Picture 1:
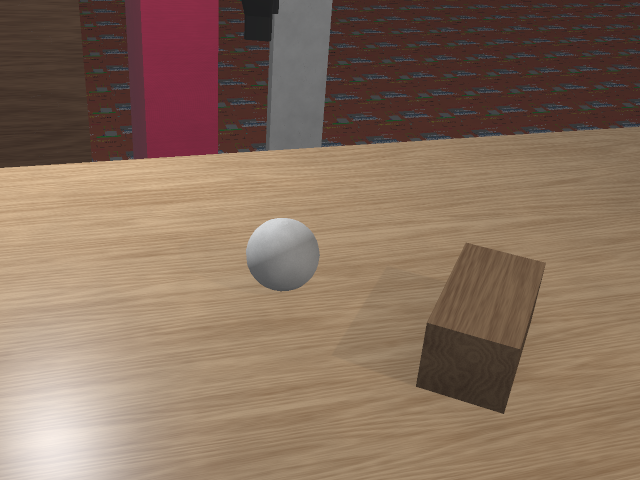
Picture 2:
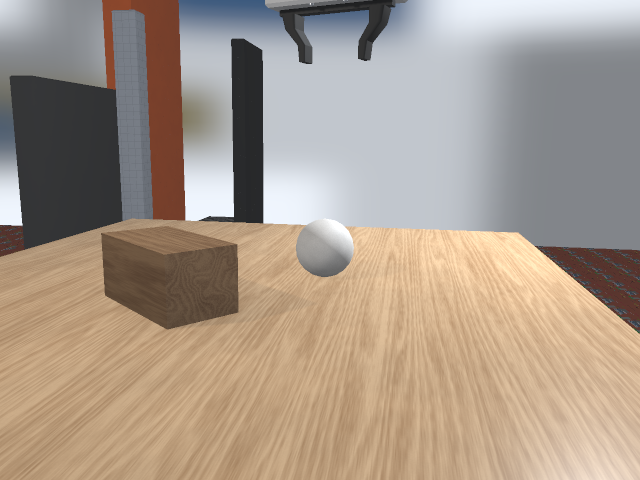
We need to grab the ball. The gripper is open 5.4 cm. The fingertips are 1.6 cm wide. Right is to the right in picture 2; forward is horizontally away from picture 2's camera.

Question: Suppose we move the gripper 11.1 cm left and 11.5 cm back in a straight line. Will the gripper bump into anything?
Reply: No
